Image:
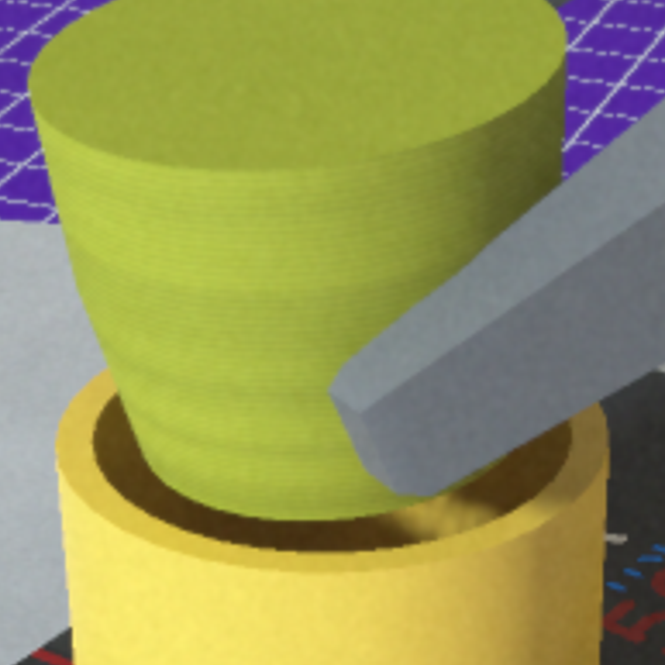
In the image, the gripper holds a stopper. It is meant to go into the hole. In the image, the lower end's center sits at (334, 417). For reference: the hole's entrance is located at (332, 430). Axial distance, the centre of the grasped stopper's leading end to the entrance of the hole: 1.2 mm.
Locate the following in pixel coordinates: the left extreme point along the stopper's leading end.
(141, 433)
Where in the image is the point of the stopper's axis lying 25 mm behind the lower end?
(300, 89)
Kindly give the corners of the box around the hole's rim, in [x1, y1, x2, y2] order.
[92, 324, 570, 552]
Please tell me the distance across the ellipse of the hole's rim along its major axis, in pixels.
478 px
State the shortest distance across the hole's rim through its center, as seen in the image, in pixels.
228 px
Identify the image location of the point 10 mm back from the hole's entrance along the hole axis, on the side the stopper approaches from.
(329, 304)
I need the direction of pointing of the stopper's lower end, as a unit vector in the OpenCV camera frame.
[0.07, 0.79, 0.61]
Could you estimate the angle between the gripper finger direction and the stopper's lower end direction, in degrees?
72°
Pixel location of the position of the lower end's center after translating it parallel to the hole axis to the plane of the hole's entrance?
(335, 432)
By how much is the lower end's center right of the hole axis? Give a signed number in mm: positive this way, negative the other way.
+0.2
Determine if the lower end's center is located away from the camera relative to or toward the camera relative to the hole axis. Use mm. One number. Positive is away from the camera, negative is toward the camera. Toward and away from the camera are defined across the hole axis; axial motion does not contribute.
-0.3
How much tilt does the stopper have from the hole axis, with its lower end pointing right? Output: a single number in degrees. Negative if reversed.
+4
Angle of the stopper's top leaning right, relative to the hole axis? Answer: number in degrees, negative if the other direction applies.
-4
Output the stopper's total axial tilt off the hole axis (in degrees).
4°
